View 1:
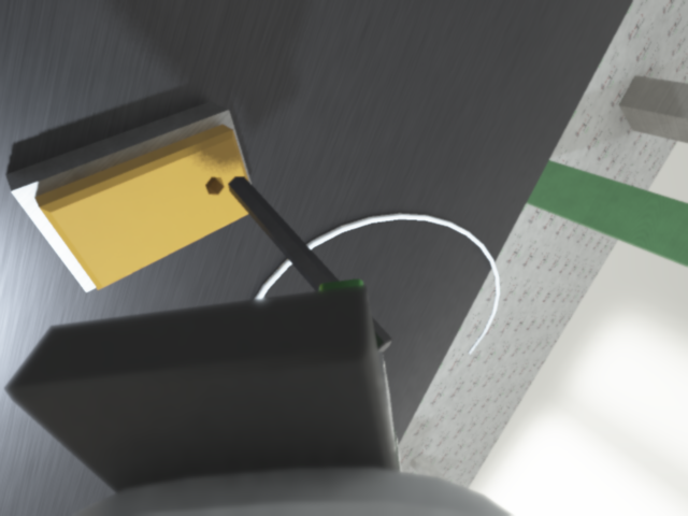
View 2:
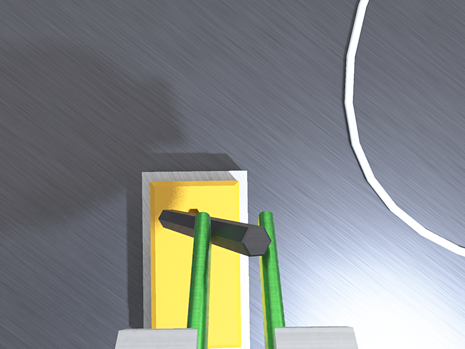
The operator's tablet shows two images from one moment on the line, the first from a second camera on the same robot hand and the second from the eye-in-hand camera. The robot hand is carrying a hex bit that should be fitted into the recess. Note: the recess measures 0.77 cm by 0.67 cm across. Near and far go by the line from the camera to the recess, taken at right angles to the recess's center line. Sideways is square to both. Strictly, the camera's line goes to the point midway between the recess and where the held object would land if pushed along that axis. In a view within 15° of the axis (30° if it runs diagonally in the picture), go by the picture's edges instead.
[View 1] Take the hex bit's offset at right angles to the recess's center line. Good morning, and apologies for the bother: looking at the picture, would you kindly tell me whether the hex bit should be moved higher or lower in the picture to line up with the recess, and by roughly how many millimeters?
Lower, by 5.2 mm

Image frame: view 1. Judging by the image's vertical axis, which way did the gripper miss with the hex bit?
Up

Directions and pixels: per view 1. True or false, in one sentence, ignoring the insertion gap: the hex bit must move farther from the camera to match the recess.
True, it must move farther from the camera.

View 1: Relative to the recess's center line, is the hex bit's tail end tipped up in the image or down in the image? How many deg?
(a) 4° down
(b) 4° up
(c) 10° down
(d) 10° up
c

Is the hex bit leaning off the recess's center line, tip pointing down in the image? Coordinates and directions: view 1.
no

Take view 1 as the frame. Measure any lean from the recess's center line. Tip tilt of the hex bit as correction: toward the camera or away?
As correction, the tip should be tilted 16° away from the camera.

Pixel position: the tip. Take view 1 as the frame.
(236, 183)

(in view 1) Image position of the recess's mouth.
(215, 185)

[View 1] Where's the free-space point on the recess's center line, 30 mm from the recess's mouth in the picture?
(254, 216)

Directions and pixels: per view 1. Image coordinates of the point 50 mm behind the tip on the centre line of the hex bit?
(328, 287)

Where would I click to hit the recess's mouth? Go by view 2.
(192, 217)

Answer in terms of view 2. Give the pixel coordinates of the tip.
(167, 218)

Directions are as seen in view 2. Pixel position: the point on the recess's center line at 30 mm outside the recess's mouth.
(190, 223)

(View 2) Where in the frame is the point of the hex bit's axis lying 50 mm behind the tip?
(218, 231)

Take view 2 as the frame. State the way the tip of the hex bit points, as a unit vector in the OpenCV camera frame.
[-0.38, 0.02, 0.92]

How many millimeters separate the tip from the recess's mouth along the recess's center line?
19.9 mm

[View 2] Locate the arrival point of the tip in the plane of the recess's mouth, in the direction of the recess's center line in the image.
(171, 214)

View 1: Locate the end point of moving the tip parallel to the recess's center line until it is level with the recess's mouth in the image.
(210, 165)

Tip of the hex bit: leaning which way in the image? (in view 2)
Left

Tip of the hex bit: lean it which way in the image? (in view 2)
Right
